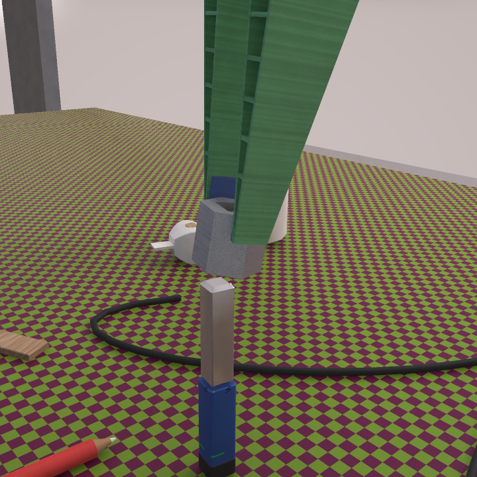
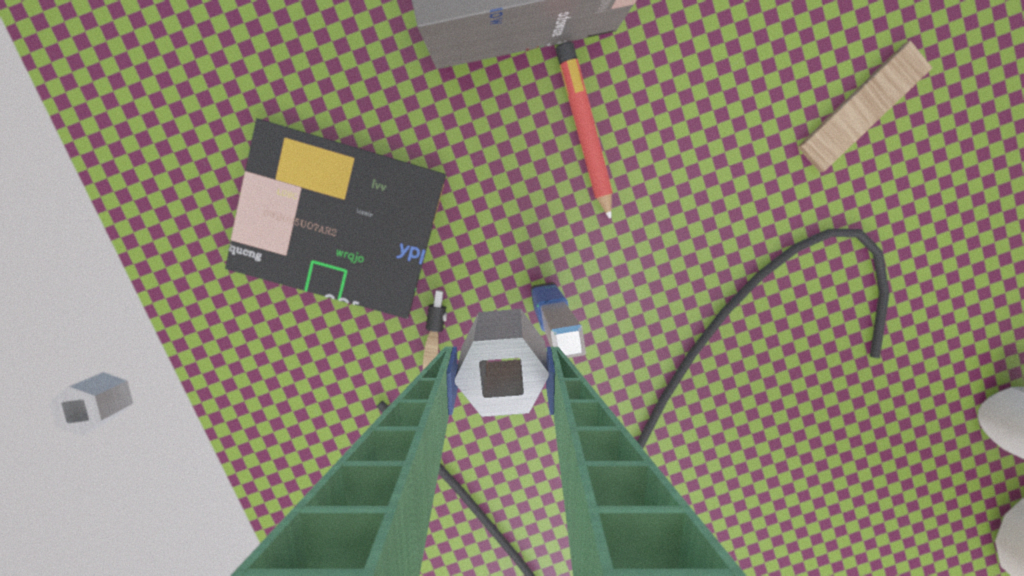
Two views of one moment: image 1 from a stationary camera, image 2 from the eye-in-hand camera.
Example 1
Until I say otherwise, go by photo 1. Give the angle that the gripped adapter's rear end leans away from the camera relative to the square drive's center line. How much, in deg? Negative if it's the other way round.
1.6
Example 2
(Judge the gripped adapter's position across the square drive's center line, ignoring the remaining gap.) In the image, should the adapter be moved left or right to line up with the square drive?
Left
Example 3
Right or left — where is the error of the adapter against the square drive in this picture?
Right
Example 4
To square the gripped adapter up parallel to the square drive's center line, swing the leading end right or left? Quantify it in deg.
8.5° right
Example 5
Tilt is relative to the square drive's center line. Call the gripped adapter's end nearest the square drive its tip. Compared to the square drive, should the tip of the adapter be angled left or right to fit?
Right.
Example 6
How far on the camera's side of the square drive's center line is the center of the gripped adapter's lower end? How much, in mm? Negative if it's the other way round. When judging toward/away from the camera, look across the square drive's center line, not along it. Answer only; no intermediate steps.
26.6
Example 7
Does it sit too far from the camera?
No.
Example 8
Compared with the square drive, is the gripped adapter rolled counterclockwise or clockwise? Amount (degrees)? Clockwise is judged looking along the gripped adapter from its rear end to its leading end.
4.4° clockwise
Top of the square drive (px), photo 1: [217, 281]
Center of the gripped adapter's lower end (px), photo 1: [226, 265]
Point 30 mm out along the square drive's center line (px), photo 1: [217, 222]
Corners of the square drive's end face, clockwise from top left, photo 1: [202, 280], [221, 275], [232, 283], [212, 288]
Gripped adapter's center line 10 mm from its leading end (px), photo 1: [229, 243]
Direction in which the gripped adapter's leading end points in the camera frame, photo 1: [-0.16, 0.94, 0.30]
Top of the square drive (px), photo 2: [569, 343]
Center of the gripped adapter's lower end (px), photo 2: [503, 343]
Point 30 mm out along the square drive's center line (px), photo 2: [580, 366]
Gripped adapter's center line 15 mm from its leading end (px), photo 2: [502, 362]
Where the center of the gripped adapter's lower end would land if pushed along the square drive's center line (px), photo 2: [502, 331]
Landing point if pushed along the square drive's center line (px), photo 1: [225, 306]
